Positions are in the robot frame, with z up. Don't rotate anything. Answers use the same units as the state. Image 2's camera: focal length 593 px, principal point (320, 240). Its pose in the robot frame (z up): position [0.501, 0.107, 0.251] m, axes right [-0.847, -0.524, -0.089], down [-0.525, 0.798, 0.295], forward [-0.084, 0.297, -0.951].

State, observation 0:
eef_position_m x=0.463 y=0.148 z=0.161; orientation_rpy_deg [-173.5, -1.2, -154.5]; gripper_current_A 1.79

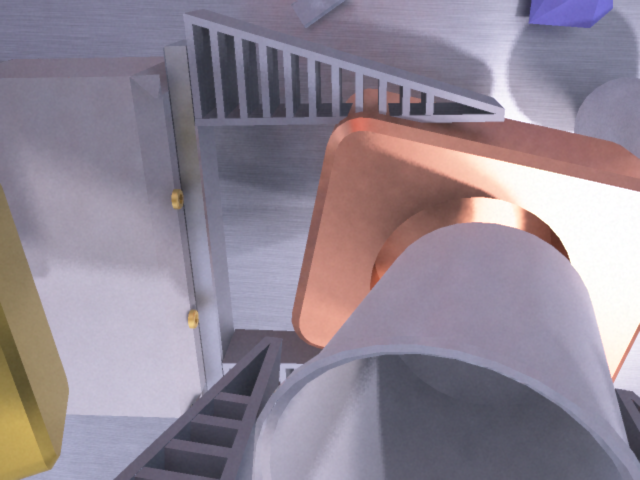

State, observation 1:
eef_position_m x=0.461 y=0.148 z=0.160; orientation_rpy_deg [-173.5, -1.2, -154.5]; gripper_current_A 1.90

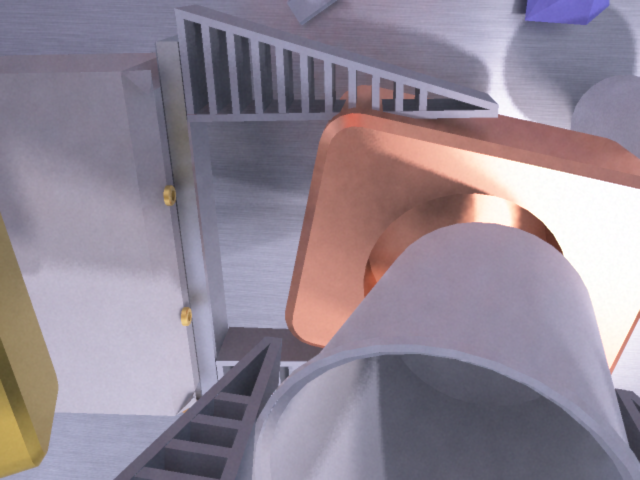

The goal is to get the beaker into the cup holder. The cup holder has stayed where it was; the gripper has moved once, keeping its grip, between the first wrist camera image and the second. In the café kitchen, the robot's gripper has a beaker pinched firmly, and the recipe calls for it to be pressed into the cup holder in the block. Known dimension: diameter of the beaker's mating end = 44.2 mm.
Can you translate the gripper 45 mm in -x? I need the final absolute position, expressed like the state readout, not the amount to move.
x=0.416 y=0.148 z=0.160
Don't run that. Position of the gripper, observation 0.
x=0.463 y=0.148 z=0.161
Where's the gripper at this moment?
x=0.461 y=0.148 z=0.160
